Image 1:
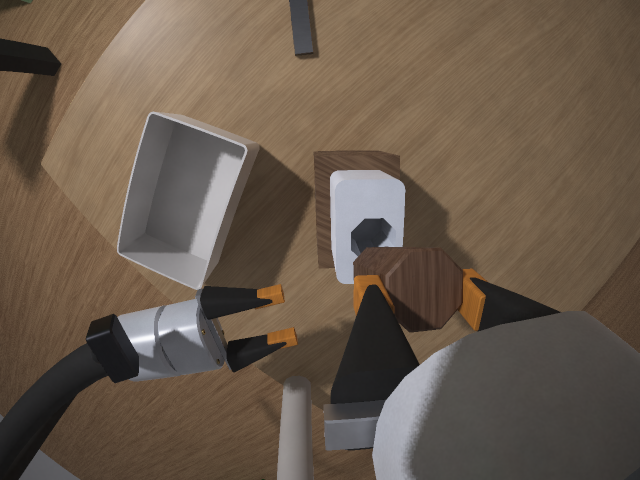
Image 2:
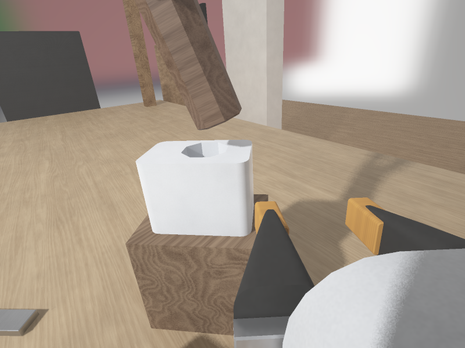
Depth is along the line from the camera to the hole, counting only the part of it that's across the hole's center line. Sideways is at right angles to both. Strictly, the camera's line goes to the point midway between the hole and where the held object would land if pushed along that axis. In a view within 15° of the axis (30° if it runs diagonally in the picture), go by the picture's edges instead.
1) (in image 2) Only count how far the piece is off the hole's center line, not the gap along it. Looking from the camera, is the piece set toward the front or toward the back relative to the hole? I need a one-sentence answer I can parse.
It is set toward the front.
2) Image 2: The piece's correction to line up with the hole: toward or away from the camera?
Away
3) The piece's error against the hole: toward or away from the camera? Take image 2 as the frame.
Toward
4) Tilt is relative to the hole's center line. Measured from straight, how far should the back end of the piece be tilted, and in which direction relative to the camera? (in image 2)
5°, toward the camera
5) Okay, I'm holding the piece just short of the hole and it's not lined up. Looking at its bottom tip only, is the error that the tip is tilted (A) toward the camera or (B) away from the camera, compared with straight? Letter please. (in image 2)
A
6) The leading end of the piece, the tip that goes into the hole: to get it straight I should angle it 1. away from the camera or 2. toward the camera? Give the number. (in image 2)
1
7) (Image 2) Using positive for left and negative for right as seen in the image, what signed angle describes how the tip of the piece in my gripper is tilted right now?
-20°
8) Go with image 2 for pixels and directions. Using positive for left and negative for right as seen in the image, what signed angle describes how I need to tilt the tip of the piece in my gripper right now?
20°
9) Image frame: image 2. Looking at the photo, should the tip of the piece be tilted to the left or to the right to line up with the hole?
To the left.
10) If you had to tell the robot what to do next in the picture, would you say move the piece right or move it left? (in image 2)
I'd say move it left.
